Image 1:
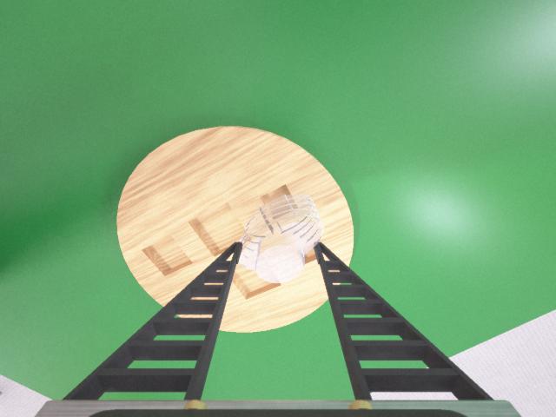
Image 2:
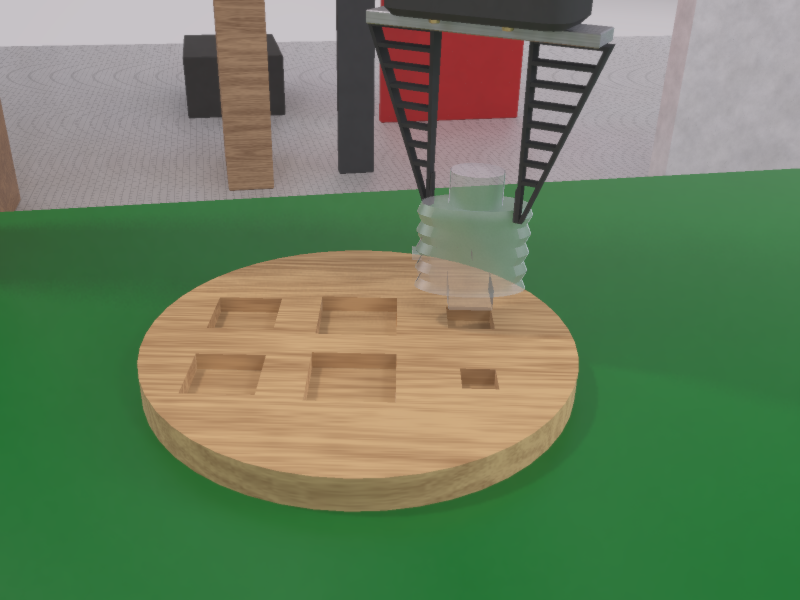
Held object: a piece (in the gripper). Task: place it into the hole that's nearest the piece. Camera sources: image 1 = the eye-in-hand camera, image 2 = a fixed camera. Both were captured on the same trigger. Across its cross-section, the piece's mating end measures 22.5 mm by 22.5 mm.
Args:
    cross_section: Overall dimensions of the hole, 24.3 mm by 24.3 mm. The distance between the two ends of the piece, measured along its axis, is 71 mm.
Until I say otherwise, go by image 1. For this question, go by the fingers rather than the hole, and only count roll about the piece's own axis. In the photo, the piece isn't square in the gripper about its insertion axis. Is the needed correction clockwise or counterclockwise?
Clockwise

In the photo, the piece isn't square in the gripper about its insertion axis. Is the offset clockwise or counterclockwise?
Counterclockwise

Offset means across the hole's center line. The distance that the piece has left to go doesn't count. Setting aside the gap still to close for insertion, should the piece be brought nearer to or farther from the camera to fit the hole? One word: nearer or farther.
nearer

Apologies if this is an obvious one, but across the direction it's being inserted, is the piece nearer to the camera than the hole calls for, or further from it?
further
